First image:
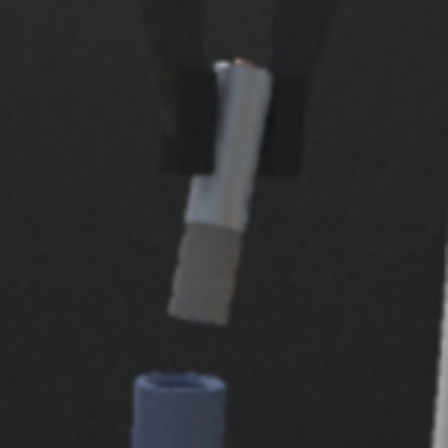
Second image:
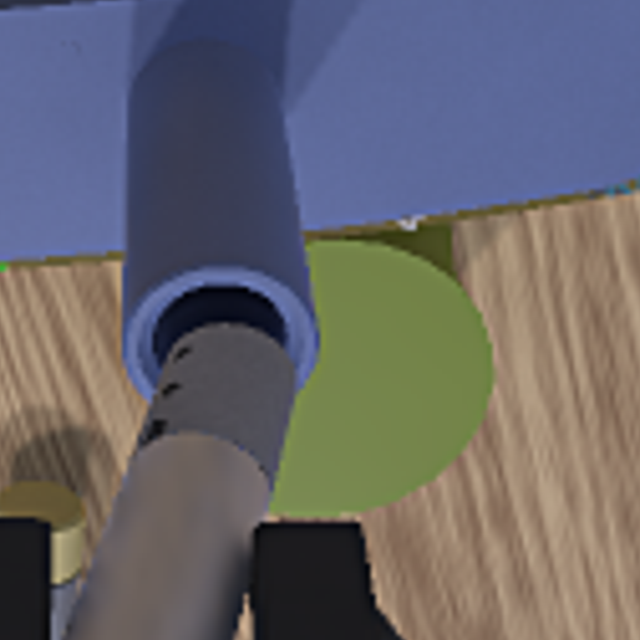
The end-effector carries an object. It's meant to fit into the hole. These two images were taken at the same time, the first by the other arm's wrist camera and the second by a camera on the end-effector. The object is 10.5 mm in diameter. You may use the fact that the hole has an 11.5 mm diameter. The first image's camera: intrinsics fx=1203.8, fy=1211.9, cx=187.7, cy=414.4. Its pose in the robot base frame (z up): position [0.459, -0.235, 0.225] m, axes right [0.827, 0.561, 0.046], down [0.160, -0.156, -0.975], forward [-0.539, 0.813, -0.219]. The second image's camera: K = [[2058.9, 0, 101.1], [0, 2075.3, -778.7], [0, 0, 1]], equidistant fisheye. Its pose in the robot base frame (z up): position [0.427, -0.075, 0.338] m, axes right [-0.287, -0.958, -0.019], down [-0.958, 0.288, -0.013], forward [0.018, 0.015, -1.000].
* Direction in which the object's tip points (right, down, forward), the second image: [0.20, 0.02, 0.98]
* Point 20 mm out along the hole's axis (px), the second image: (229, 476)
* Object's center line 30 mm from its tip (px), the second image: (163, 598)
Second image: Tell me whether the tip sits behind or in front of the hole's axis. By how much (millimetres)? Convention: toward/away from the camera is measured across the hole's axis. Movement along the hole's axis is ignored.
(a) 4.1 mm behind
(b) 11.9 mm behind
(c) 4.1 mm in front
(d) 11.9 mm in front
c
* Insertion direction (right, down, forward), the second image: [0.02, 0.01, 1.00]
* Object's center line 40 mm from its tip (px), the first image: (240, 93)
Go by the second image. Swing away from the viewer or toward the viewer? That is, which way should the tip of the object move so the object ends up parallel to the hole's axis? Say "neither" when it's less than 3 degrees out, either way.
neither
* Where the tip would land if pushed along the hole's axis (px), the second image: (225, 305)
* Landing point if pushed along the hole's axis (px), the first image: (193, 386)
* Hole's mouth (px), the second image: (220, 347)
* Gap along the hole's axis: 12.0 mm
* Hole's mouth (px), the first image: (180, 381)
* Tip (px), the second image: (231, 377)
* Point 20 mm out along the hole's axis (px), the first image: (185, 272)
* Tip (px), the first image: (196, 320)
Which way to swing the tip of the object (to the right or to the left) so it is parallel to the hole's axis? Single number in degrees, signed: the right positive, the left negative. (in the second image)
-10
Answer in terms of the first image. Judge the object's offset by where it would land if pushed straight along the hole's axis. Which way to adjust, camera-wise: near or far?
Far.
